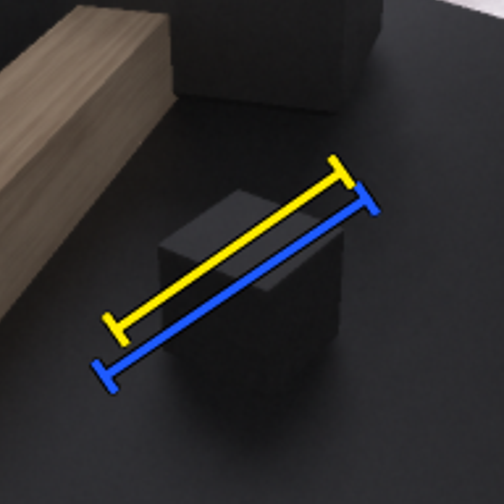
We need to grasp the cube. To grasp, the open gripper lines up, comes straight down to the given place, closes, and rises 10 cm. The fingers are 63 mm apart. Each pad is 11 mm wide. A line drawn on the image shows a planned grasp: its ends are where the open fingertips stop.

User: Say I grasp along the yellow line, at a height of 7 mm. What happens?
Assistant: It slips out as the fingers close.
